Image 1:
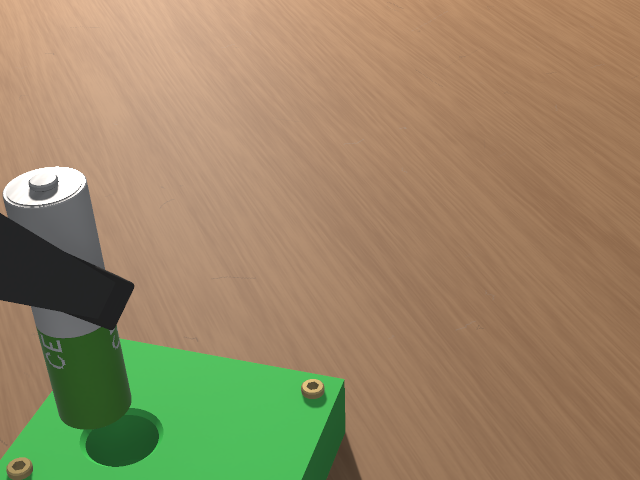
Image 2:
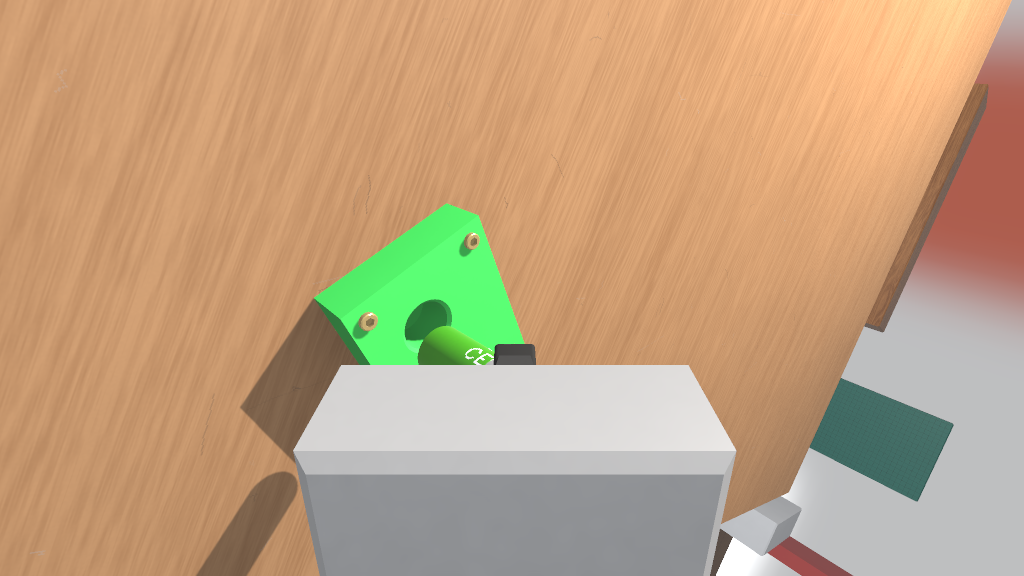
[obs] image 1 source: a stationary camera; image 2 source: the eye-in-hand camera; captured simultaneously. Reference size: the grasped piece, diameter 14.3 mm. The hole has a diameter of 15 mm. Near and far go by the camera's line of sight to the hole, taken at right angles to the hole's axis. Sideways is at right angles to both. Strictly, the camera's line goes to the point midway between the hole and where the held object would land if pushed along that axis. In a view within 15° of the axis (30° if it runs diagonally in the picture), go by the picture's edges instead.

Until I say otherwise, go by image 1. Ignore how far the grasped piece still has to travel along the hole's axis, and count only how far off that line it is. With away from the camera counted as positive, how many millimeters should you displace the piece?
2.9 mm
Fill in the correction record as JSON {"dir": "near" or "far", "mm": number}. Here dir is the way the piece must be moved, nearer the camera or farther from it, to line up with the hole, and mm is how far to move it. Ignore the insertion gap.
{"dir": "far", "mm": 2.9}
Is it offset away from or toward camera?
Toward
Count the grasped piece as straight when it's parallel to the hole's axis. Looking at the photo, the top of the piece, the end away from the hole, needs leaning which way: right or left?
right
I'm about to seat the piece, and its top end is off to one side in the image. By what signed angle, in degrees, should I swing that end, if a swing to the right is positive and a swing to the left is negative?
2°
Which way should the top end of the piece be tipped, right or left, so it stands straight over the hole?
It should be tipped right.
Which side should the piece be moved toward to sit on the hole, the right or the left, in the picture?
right
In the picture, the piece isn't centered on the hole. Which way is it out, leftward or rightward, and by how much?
Leftward, 3.9 mm
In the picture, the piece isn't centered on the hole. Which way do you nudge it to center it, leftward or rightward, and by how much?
Rightward, 3.9 mm
